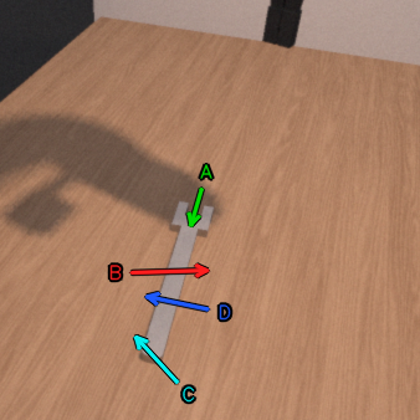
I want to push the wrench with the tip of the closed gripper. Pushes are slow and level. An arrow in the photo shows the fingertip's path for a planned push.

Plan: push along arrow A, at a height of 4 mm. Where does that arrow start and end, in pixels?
From (201, 189) to (191, 224)

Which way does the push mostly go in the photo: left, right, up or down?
down

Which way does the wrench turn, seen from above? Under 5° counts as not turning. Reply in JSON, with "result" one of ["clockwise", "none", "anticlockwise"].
{"result": "none"}
